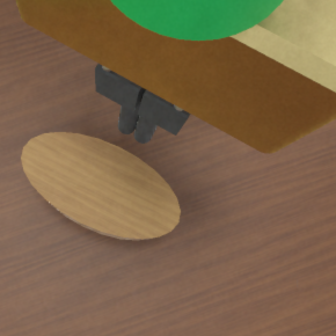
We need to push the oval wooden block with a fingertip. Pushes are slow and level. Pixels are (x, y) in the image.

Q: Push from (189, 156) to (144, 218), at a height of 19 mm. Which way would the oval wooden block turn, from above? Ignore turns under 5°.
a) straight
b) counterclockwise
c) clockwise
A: c
